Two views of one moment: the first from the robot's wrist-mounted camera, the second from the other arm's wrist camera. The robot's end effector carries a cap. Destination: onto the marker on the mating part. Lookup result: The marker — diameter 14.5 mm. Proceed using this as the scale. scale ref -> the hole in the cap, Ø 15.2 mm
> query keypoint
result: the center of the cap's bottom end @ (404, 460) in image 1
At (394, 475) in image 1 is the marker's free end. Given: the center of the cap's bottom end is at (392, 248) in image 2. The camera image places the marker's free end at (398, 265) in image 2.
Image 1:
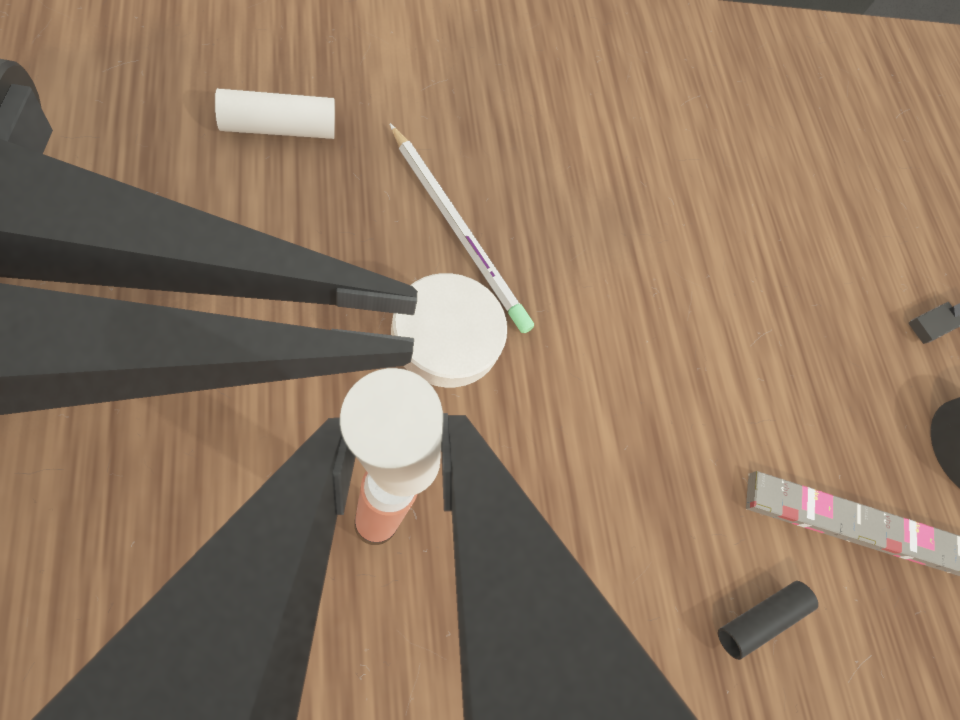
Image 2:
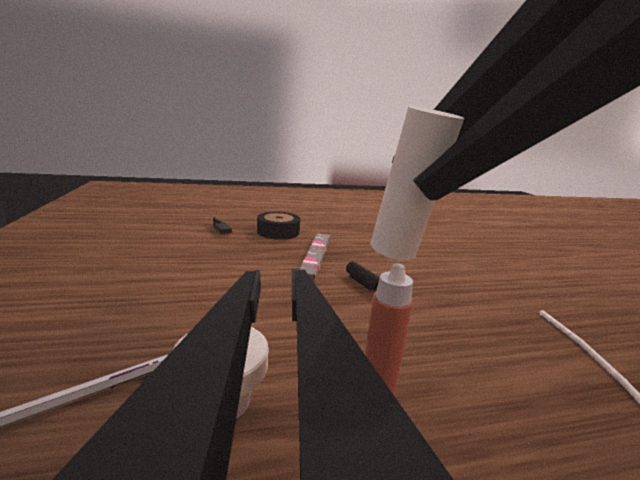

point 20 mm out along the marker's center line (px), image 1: (400, 458)
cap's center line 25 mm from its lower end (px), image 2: (411, 189)
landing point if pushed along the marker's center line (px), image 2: (390, 263)
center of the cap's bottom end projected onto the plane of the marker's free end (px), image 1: (402, 465)

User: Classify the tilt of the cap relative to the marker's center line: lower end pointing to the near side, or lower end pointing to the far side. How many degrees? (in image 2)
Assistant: 5 deg to the far side

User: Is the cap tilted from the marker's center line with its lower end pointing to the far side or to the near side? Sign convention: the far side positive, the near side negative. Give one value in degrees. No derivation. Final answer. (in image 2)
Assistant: 5

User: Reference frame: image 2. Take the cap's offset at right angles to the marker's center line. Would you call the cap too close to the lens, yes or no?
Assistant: No

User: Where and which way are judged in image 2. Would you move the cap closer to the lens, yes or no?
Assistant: Yes

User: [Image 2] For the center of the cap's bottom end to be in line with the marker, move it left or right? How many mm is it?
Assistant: 3.3 mm right

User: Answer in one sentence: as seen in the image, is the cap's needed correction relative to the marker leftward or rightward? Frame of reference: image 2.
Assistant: Its needed correction is rightward.

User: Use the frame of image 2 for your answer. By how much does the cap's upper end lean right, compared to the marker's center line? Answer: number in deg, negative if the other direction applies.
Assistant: 7

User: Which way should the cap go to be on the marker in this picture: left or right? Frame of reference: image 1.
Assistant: left
